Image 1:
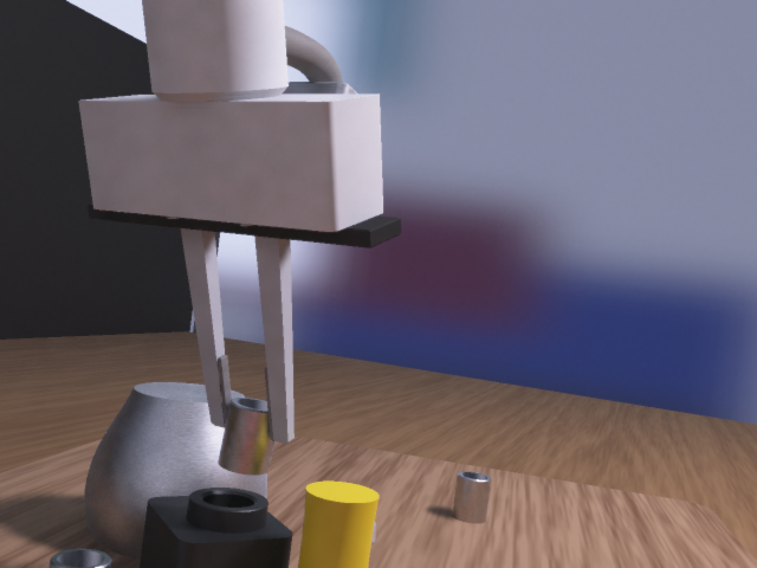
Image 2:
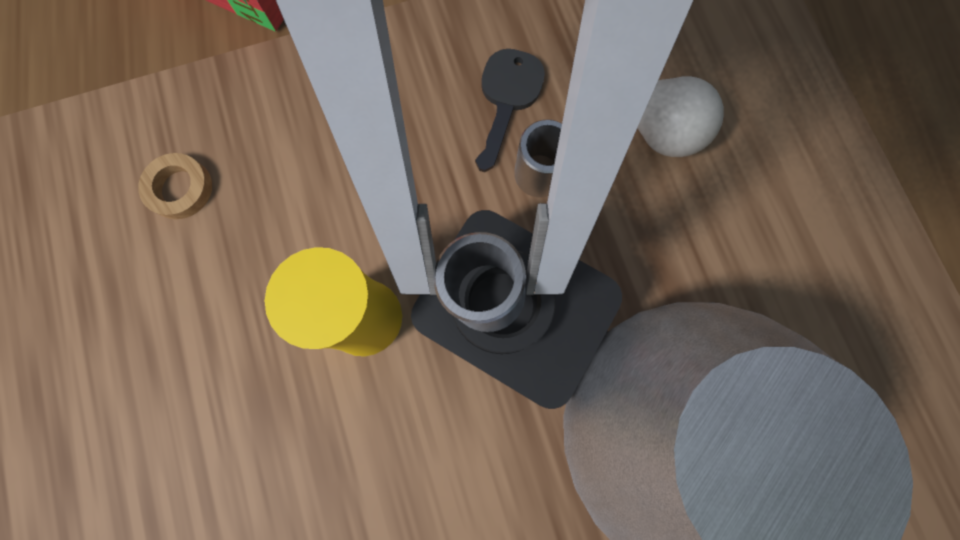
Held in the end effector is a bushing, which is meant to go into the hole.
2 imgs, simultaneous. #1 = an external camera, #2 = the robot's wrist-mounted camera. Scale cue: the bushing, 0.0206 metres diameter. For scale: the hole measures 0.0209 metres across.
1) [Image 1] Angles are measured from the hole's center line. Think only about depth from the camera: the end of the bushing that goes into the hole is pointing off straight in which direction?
Away from the camera
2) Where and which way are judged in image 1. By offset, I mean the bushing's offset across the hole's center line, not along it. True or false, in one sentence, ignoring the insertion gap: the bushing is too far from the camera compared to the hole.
False, it is not too far from the camera.
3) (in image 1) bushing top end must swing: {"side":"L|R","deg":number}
{"side":"L","deg":4}
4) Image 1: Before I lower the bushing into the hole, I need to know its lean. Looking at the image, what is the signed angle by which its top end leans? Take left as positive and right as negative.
-4°
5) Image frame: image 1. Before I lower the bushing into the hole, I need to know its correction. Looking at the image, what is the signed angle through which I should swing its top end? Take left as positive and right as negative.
4°
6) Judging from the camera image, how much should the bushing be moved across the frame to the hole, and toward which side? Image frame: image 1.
4.1 mm toward the left
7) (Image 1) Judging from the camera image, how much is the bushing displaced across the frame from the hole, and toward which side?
4.1 mm toward the right
